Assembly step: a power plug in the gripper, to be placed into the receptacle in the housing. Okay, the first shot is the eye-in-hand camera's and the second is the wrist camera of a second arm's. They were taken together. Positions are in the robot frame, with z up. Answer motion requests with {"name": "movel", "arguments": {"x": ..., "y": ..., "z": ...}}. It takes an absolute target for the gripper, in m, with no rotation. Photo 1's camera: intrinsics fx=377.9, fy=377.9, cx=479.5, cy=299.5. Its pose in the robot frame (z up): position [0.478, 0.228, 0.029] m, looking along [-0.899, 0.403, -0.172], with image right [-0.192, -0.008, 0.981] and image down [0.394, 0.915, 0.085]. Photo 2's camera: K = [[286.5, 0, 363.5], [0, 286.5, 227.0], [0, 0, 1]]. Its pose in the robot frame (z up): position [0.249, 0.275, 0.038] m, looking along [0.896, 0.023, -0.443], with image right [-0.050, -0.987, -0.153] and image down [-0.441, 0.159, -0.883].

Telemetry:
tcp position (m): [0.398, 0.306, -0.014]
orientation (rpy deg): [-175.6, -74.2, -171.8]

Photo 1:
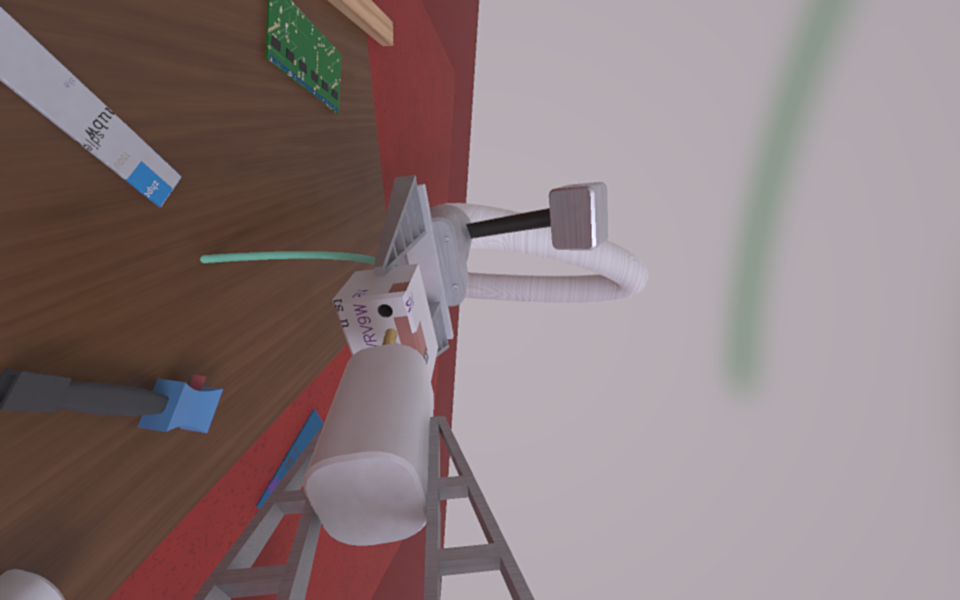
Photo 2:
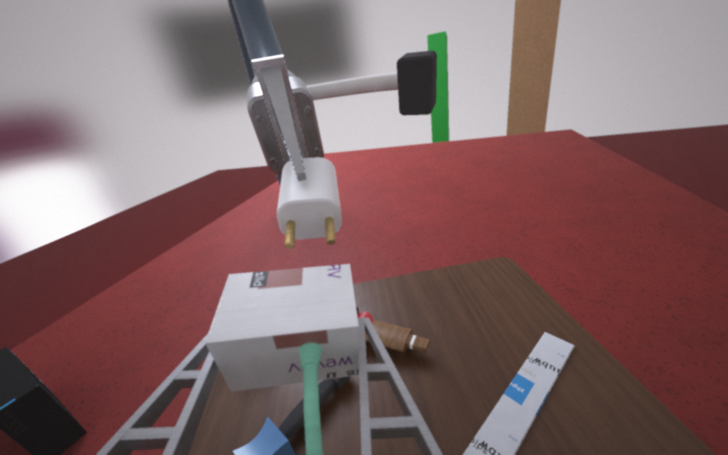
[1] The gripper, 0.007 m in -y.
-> {"name": "movel", "arguments": {"x": 0.398, "y": 0.299, "z": -0.014}}
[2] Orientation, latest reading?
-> [-175.6, -74.2, -171.8]
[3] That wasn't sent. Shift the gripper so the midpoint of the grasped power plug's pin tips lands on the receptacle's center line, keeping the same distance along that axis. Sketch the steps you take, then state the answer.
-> Now at [0.398, 0.306, -0.014]
Move by [0.001, 0.001, -0.006]
x: 0.398 + 0.001 = 0.399
y: 0.306 + 0.001 = 0.307
z: -0.014 - 0.006 = -0.020
So: {"name": "movel", "arguments": {"x": 0.399, "y": 0.307, "z": -0.020}}
